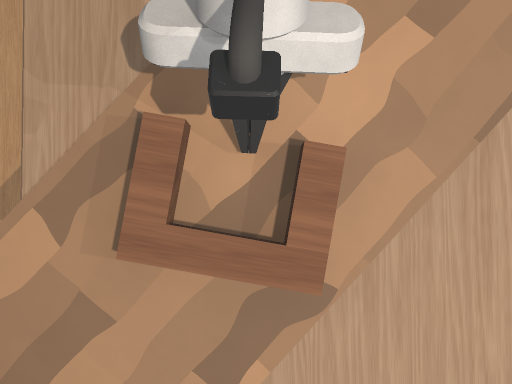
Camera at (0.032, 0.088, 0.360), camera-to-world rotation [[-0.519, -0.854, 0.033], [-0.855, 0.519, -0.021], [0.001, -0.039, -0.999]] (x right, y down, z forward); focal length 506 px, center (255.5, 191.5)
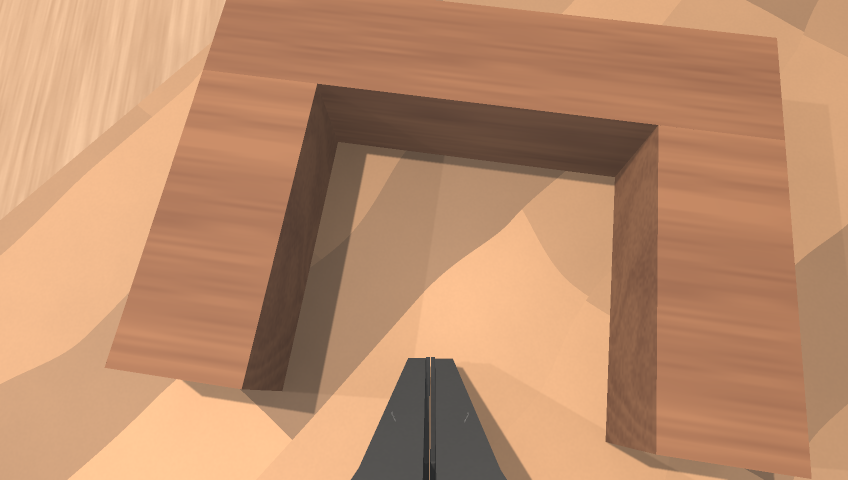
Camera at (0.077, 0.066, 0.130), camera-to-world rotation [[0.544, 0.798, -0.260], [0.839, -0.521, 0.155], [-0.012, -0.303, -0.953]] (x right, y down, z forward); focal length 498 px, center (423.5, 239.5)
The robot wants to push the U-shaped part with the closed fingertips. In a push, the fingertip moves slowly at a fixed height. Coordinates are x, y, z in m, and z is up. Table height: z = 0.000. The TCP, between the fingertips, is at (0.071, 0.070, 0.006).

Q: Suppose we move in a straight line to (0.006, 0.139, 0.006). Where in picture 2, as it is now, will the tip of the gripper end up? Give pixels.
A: (506, 46)

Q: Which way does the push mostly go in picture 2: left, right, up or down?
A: up

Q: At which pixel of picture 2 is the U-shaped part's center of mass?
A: (474, 172)

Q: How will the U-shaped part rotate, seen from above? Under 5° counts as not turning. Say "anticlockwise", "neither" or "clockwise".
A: neither

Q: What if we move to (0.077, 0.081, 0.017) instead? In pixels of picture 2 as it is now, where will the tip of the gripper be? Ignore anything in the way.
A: (487, 356)
